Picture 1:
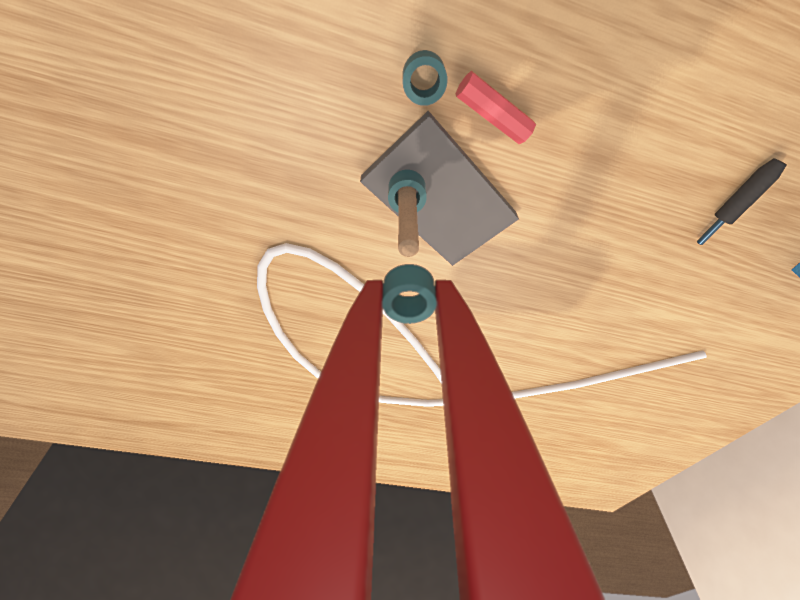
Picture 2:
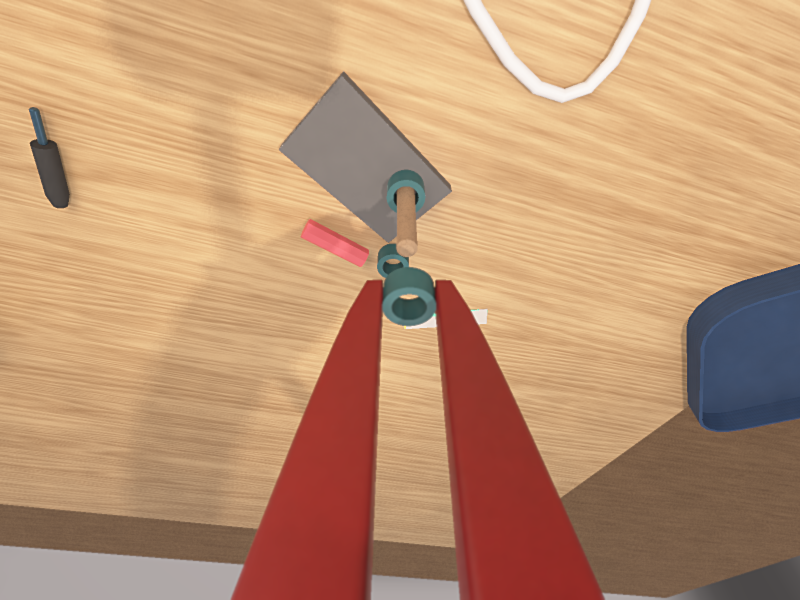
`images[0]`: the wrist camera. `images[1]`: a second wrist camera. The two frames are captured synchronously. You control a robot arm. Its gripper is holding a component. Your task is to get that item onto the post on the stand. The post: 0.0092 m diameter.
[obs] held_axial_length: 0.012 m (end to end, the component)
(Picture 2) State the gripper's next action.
It's lined up and straight, so push it straight on.
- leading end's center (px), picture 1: x=408, y=283
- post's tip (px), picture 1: x=408, y=250
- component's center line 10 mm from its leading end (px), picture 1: x=409, y=301
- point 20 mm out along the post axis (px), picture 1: x=409, y=280
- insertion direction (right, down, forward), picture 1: [0.00, -0.68, 0.73]
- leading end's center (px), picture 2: x=408, y=286
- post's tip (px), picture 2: x=407, y=250
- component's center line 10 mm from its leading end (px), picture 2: x=409, y=303
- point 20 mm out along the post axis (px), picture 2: x=407, y=280
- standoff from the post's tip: 2.3 cm
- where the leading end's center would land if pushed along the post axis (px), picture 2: x=407, y=251
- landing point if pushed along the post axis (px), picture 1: x=407, y=249

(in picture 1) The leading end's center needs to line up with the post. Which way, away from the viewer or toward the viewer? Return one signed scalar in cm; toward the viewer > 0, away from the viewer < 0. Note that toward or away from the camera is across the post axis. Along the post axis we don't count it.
-0.1
